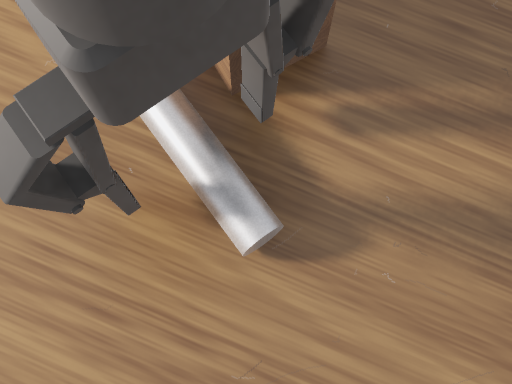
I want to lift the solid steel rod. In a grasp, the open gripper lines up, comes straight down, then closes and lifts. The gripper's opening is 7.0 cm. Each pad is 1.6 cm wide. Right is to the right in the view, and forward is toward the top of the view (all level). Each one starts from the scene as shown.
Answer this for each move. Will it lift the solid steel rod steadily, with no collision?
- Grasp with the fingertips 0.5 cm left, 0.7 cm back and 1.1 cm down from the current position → Yes
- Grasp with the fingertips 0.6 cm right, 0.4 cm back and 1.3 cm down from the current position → Yes
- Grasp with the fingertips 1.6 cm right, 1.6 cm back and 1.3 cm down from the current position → Yes
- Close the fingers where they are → No
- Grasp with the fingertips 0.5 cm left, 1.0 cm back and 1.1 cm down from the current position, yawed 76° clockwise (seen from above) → No
